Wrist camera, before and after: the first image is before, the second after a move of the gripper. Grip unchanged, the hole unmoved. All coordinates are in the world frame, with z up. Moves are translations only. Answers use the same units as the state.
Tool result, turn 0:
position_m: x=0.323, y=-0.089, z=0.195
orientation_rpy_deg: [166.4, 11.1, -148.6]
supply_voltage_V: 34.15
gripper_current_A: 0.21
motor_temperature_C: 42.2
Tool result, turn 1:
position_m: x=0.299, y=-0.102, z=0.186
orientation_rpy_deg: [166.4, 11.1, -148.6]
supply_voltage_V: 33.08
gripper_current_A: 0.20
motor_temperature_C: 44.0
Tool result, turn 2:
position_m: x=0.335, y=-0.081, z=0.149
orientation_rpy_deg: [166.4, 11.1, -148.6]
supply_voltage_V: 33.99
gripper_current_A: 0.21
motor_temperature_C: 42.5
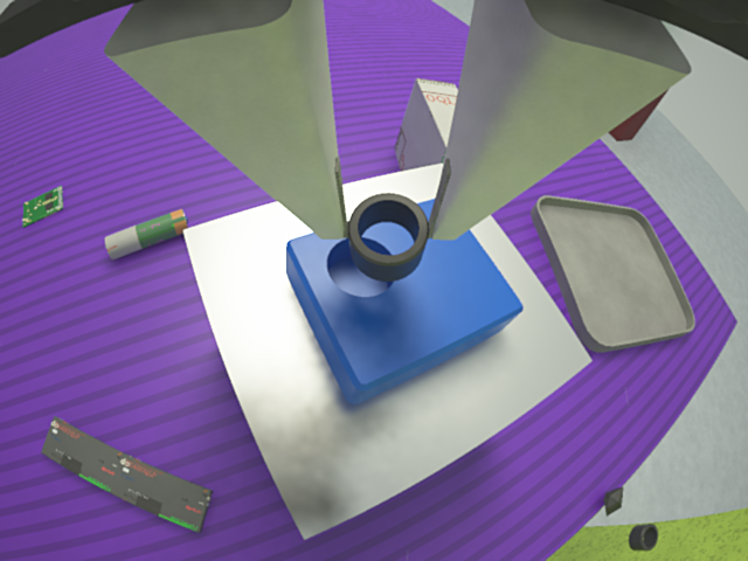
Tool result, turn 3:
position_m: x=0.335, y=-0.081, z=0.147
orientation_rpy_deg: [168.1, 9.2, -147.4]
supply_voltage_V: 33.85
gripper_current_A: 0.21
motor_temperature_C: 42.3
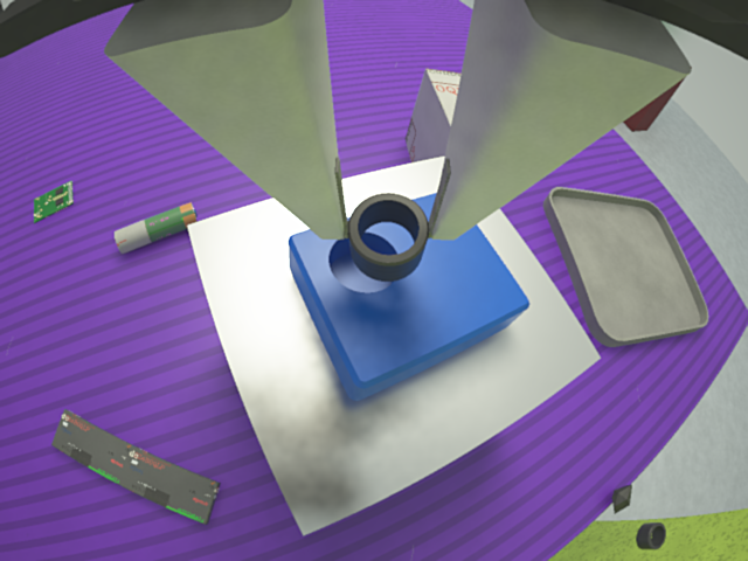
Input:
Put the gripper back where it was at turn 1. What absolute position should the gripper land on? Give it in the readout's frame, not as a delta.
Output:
x=0.299, y=-0.102, z=0.186
